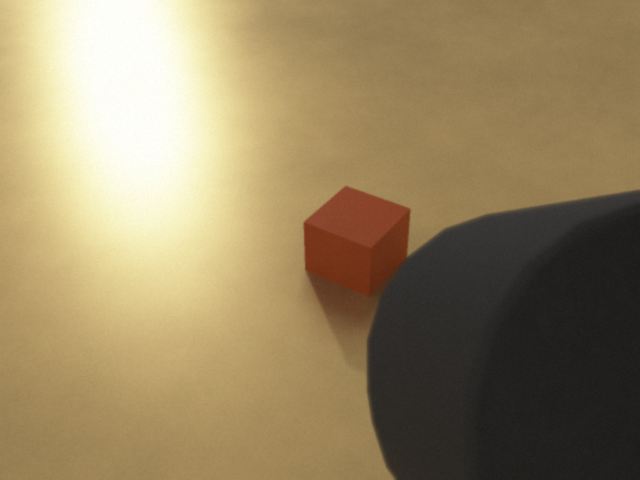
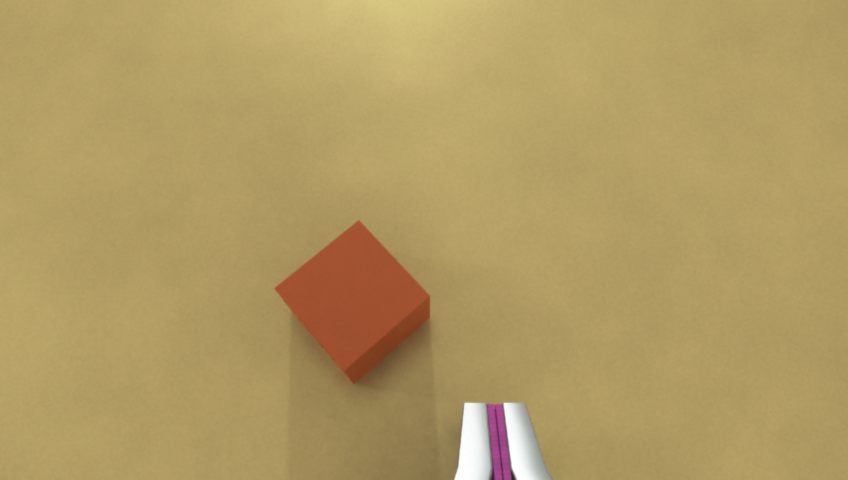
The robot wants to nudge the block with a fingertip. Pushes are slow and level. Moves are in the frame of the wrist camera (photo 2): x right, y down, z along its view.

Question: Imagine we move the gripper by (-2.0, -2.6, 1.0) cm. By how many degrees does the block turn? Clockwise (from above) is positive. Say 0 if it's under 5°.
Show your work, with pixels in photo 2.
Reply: The push goes from (492, 431) to (400, 305).
In photo 2, it goes mostly up.
The center of mass is at (356, 303).
The push's line passes right of the center of mass.
Pushing up, right of the center of mass, turns it counterclockwise.
Answer: -30
